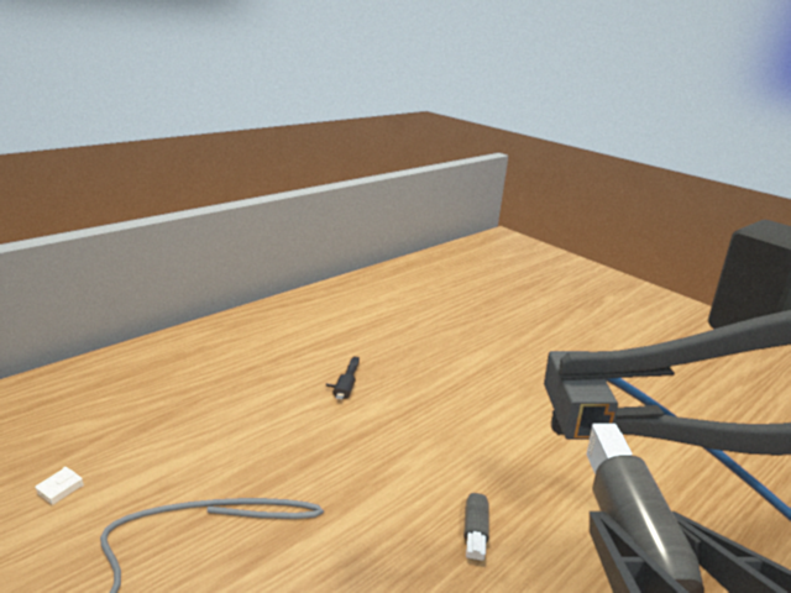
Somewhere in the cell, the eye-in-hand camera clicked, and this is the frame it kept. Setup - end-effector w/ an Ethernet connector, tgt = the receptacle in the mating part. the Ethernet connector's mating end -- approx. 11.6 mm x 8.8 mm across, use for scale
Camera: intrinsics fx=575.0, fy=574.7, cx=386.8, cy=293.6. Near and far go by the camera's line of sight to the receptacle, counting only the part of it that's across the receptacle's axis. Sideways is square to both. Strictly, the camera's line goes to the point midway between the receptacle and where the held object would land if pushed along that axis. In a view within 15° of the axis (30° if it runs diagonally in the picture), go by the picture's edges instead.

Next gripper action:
It's lined up and straight, so slide it straight in.
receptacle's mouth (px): (591, 421)
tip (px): (600, 438)
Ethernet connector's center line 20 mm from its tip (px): (625, 491)
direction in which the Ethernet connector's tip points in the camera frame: [0.00, -0.47, 0.88]
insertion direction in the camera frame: [-0.01, -0.47, 0.88]
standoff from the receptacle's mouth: 8.1 mm
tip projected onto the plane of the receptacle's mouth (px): (591, 420)
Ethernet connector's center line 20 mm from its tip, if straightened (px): (625, 491)
